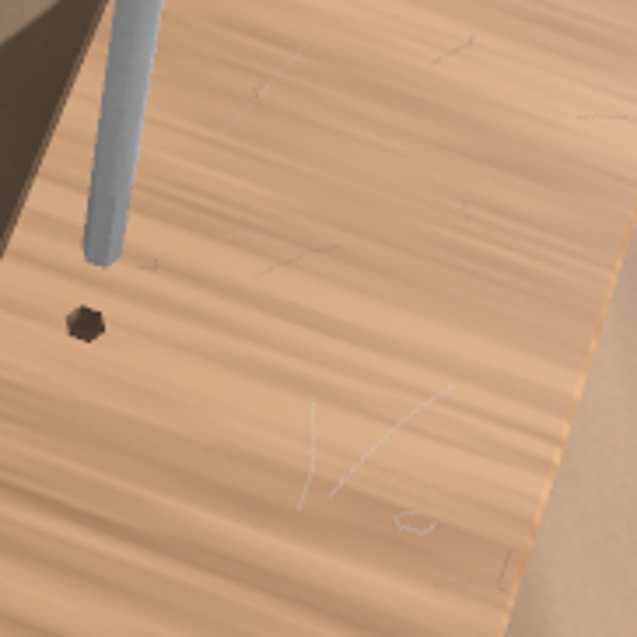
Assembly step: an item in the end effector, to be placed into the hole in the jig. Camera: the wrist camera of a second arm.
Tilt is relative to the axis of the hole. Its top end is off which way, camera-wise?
Away from the camera.
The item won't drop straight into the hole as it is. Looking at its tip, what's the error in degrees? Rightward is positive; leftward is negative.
+5°
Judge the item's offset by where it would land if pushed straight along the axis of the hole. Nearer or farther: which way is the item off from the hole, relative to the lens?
Farther
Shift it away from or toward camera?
Toward
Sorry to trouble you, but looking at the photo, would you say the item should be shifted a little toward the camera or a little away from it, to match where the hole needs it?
toward
